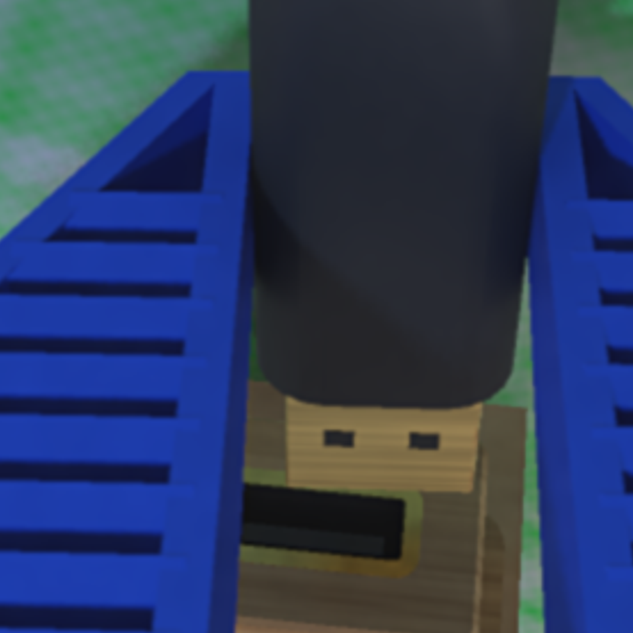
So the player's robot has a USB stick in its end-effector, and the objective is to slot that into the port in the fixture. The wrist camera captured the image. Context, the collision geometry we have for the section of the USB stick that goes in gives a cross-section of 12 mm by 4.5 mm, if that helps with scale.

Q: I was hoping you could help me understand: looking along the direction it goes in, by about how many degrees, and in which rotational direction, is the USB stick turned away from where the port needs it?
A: 4.8° counterclockwise

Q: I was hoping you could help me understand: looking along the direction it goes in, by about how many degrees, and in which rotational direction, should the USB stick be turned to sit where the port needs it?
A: 4.8° clockwise

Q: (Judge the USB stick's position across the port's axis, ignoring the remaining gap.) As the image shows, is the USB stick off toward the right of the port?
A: Yes

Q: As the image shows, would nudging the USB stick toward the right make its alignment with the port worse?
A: Yes

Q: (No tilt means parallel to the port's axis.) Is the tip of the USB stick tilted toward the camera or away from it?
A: toward

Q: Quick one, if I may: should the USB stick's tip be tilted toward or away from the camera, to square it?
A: Away

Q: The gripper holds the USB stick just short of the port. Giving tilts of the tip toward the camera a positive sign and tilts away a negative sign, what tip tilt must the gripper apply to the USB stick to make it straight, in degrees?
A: -3.1°
